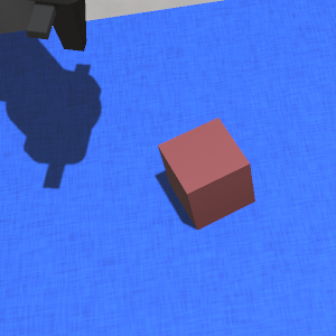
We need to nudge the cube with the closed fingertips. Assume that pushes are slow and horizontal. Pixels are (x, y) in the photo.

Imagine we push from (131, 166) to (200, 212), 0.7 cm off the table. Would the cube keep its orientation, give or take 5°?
No
